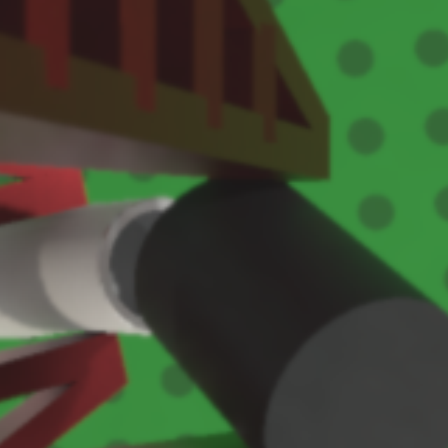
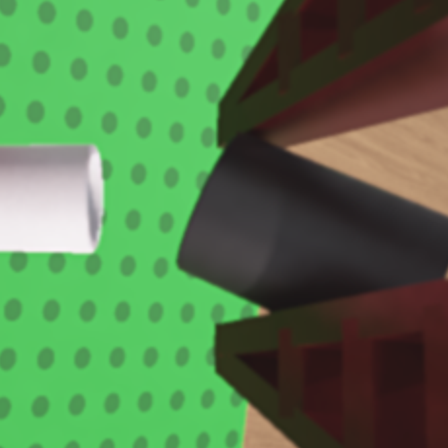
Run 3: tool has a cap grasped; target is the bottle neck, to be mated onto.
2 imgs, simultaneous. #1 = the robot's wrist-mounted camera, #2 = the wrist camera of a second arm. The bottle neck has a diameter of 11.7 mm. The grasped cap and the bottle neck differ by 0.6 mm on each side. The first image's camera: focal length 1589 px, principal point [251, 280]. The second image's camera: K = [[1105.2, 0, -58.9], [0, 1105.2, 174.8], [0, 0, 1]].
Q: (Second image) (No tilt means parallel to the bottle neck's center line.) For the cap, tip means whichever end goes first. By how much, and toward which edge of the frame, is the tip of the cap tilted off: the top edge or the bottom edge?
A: 24° toward the top edge
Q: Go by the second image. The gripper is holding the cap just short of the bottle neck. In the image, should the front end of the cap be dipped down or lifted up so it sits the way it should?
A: down
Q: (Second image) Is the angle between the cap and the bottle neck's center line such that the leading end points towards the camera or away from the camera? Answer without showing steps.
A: Away
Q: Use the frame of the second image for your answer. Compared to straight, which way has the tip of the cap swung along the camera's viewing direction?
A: Away from the camera
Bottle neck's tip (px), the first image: [161, 266]
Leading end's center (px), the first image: [228, 265]
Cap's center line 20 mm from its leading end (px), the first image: [349, 384]
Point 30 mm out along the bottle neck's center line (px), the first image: [340, 263]
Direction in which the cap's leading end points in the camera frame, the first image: [-0.42, -0.41, 0.81]
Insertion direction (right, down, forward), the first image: [-0.46, 0.00, 0.89]
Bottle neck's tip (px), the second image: [94, 198]
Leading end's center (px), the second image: [207, 199]
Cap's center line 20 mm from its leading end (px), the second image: [395, 281]
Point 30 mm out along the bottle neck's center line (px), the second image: [392, 199]
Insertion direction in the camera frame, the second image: [-0.96, 0.00, 0.29]
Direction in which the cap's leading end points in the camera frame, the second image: [-0.85, -0.40, 0.35]
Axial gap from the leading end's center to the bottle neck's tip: 11.9 mm
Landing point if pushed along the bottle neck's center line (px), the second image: [95, 199]
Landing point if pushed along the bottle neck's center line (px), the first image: [165, 266]
